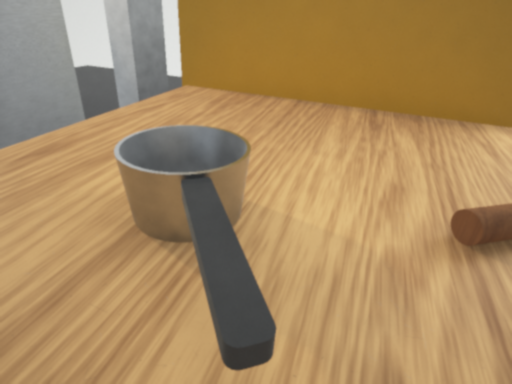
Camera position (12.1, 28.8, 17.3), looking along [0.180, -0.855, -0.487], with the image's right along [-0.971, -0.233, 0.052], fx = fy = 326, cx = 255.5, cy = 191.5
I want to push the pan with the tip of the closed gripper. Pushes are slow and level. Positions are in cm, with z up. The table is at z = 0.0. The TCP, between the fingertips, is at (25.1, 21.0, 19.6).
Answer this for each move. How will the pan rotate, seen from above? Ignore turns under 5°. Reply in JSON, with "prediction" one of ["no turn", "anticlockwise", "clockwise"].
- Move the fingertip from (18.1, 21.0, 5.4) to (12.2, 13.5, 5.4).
{"prediction": "anticlockwise"}
